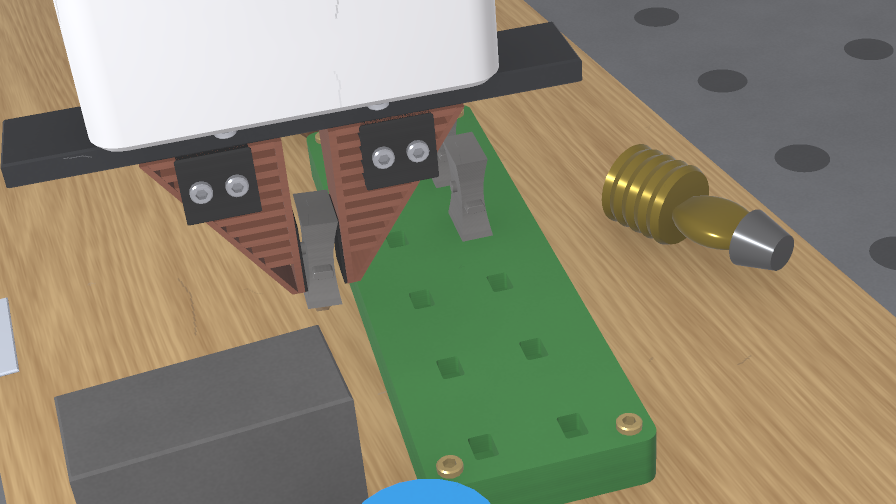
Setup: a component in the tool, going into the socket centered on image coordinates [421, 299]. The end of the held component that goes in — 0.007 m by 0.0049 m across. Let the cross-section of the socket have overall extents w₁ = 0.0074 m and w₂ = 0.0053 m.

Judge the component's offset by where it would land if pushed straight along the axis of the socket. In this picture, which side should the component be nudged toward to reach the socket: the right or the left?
It should be nudged toward the right.

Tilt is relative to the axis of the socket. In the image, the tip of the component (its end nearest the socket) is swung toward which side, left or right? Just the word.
left

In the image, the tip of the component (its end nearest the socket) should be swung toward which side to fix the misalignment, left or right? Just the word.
right
